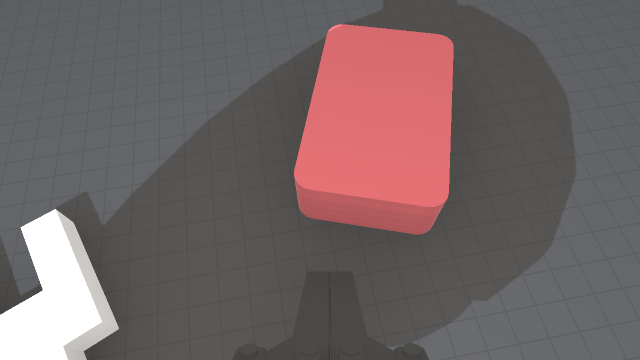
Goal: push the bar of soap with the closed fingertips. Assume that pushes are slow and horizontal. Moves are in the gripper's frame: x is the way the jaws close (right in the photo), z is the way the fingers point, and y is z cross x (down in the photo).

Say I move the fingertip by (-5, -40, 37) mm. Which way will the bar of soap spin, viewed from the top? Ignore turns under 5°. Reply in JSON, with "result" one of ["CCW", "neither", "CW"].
{"result": "CW"}

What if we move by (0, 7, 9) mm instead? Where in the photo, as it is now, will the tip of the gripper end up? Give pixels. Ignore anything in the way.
(329, 299)

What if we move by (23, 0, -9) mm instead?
(395, 307)

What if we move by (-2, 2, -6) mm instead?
(322, 308)
